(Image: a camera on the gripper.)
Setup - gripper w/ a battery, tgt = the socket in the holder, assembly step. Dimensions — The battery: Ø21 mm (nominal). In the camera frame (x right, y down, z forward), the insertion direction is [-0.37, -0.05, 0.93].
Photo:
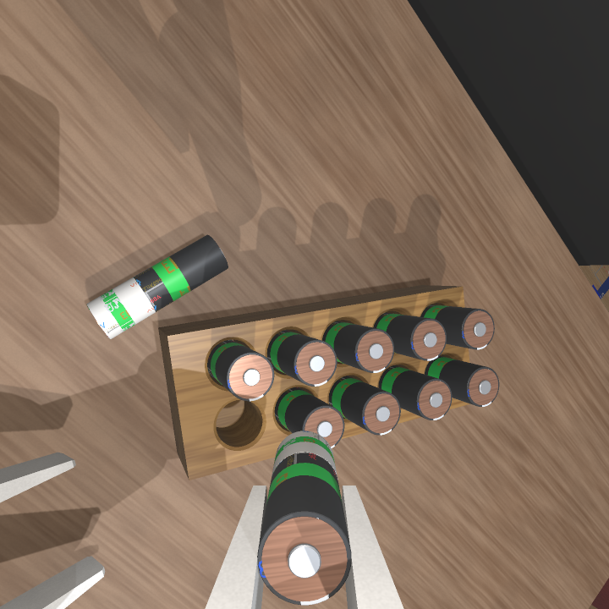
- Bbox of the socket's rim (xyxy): [216, 400, 263, 447]
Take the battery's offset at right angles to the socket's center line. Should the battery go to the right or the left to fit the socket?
It should go to the left.
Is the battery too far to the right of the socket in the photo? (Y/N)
Y
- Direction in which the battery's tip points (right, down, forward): [0.00, -0.01, 1.00]
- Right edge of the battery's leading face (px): [333, 459]
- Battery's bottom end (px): [304, 459]
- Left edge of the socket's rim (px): [216, 426]
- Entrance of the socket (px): [240, 424]
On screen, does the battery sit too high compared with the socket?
Yes
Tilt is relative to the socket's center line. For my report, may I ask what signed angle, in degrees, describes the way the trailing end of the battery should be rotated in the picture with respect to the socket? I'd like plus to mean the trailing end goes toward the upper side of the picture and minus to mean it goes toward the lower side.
-3°
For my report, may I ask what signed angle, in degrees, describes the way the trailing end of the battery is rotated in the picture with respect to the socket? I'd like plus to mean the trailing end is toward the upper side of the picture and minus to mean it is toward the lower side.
+3°
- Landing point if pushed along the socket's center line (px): [248, 409]
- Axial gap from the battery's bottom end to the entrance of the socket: 74 mm
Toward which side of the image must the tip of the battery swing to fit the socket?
Left
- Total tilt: 22°
